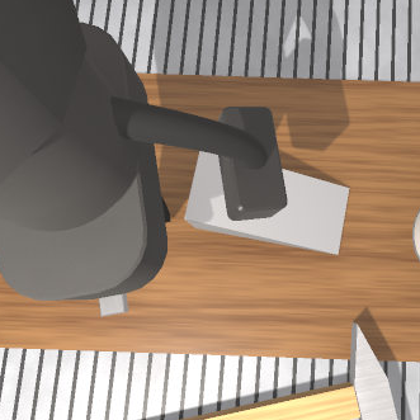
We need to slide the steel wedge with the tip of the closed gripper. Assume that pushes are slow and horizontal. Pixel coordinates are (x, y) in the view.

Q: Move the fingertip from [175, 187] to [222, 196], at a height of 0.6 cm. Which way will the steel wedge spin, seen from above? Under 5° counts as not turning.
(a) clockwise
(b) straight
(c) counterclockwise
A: b
